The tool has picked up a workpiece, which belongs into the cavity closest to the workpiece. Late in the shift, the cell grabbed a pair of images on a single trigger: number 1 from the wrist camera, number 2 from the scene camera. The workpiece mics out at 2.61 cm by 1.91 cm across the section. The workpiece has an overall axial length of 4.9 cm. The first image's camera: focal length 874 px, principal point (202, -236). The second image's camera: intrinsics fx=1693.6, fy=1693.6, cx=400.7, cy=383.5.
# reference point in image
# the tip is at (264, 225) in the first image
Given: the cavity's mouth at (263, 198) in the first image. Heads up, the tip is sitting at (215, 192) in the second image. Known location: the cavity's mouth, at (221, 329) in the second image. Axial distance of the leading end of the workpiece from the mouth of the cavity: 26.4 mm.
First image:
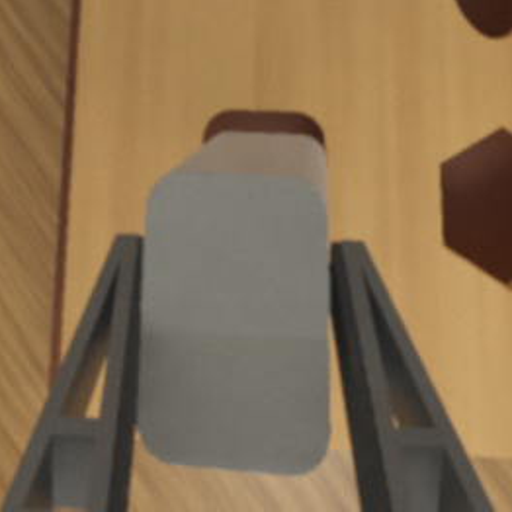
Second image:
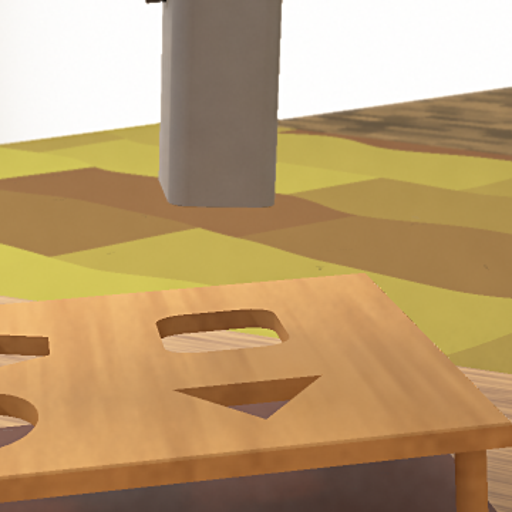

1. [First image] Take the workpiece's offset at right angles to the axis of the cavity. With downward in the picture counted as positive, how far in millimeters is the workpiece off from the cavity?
-1.6 mm
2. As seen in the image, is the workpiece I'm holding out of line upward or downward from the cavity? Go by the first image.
upward
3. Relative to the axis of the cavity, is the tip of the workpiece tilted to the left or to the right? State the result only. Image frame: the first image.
right
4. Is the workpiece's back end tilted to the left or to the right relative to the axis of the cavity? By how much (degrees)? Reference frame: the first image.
5° left
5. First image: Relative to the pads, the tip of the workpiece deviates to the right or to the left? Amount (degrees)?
7° right
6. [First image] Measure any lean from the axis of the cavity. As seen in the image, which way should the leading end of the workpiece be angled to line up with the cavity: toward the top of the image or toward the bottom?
top
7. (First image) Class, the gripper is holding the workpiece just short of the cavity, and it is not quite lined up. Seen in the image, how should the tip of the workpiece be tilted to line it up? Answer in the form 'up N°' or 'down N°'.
up 3°
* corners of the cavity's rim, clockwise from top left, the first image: (202, 108), (326, 112), (328, 293), (198, 288)
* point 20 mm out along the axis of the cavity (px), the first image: (267, 226)
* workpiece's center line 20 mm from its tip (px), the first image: (255, 253)
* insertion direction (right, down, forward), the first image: [0.04, 0.26, 0.97]
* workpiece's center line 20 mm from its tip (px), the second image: (218, 82)
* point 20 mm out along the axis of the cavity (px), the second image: (213, 225)
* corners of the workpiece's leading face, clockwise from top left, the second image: (157, 176), (257, 178), (277, 208), (169, 206)
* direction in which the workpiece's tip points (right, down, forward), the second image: [-0.06, 0.95, 0.31]
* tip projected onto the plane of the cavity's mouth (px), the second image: (225, 331)
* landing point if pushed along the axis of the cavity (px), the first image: (260, 188)
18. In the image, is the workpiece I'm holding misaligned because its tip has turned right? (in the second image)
No
